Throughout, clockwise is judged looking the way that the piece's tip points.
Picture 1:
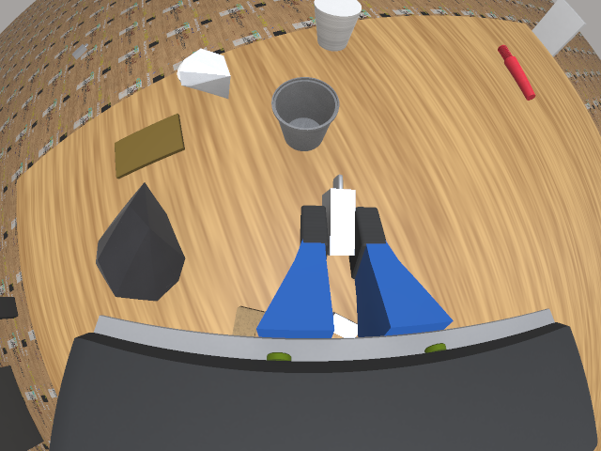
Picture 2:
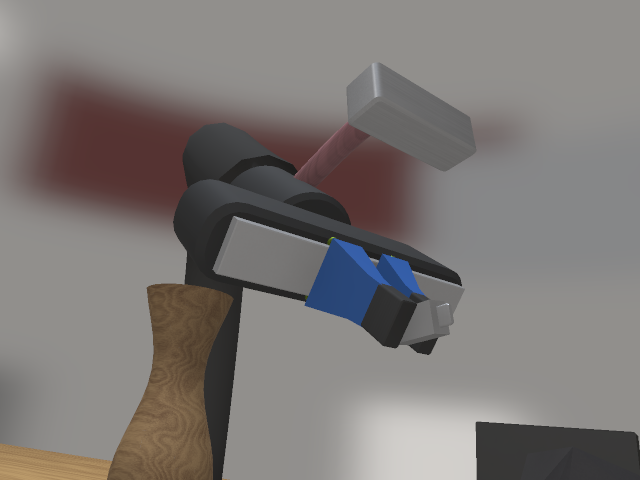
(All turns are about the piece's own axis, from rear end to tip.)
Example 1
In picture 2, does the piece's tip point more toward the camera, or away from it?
toward
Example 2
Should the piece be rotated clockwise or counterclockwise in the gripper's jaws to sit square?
counterclockwise
